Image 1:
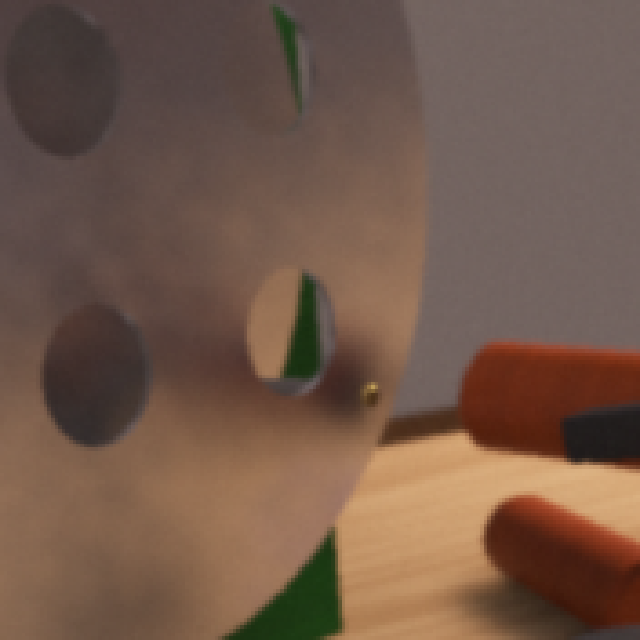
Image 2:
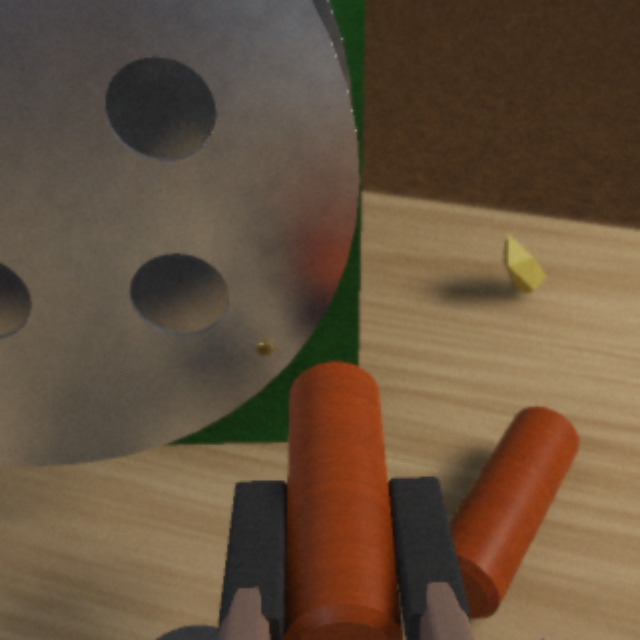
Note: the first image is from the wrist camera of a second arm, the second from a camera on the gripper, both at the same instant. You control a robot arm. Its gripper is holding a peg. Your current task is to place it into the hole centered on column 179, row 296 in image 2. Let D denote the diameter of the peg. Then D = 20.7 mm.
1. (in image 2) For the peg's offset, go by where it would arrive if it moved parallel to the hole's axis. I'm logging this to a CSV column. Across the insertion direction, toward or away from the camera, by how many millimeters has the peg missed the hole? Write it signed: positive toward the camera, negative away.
-13.5
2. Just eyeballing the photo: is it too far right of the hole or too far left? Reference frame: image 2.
It's too far right.
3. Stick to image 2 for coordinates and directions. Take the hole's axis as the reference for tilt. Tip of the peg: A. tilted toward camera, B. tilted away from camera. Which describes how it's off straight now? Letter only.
A
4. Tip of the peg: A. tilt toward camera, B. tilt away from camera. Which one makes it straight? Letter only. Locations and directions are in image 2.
B
